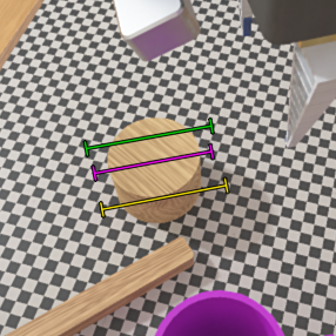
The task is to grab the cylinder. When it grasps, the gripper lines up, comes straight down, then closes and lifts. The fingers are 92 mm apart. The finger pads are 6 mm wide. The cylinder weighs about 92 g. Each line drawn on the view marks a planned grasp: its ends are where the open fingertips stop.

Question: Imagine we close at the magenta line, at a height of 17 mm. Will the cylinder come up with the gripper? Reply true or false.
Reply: true
